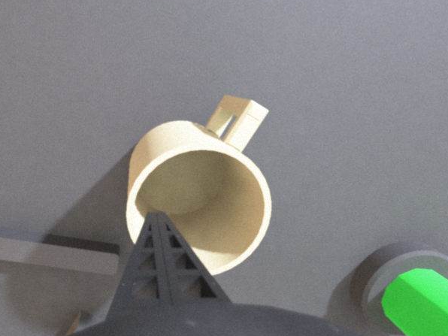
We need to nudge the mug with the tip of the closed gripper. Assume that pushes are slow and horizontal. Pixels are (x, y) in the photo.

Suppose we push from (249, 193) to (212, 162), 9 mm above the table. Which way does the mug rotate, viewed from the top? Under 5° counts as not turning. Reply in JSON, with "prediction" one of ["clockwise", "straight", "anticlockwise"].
{"prediction": "anticlockwise"}
